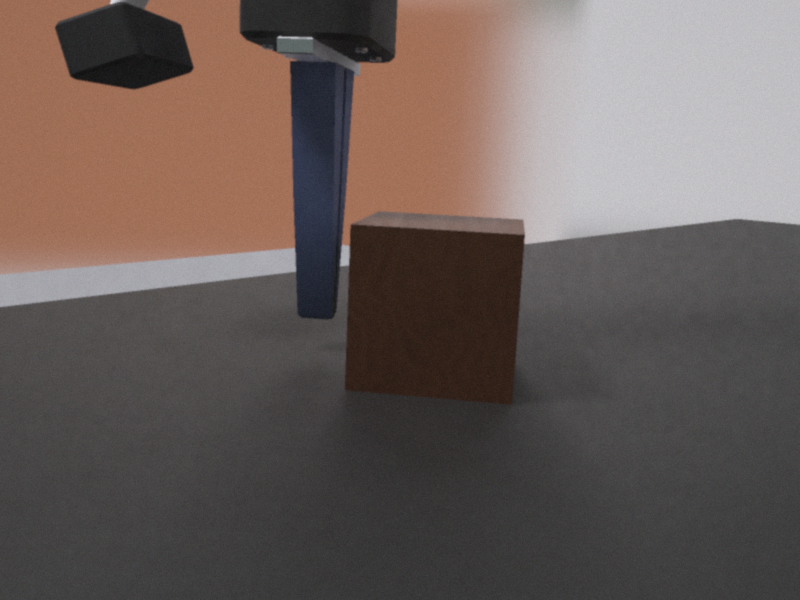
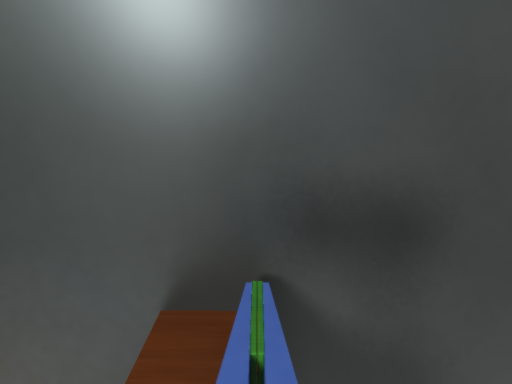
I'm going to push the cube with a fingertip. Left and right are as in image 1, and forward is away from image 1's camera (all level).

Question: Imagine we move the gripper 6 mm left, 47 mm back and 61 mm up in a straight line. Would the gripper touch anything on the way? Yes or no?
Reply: No
